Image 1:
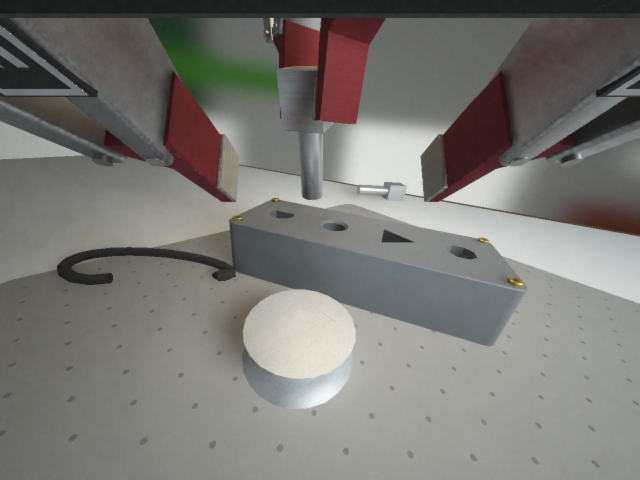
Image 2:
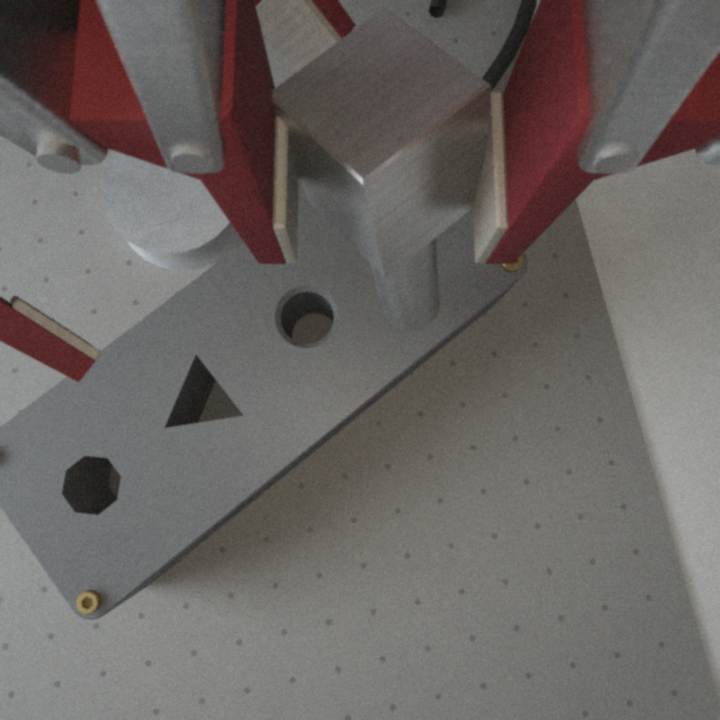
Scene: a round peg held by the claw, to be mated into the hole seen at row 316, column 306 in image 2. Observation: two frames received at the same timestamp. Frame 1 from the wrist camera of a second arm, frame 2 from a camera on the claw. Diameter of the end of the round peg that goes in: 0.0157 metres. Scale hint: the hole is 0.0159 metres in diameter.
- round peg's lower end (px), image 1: (312, 194)
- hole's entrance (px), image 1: (334, 225)
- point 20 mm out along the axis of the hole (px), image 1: (338, 196)
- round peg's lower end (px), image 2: (411, 304)
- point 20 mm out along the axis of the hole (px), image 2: (299, 299)
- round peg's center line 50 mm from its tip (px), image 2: (391, 190)
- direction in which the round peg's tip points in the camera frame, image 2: [0.16, 0.35, 0.92]
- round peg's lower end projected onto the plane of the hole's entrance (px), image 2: (407, 314)
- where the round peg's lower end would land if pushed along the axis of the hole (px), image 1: (311, 211)
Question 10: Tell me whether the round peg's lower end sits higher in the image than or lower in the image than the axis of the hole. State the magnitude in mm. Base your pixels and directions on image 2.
higher, 1 mm
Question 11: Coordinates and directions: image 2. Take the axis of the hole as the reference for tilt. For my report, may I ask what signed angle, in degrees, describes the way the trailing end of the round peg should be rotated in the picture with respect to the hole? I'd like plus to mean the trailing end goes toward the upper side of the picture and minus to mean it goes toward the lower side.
-13°
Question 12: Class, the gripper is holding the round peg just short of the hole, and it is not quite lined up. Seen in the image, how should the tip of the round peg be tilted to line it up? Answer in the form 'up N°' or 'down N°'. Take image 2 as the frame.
up 13°
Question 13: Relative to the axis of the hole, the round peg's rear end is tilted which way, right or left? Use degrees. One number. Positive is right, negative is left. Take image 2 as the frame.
-9
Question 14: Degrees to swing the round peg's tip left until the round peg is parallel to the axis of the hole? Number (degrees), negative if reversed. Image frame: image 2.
9
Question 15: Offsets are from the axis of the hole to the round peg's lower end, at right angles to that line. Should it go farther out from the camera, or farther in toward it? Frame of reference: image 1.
Farther in toward the camera, 24 mm.
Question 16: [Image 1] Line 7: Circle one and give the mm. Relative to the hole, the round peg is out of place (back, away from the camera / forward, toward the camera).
Back, away from the camera, 24 mm
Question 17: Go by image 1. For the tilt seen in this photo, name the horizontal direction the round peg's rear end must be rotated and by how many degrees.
Right, 5°
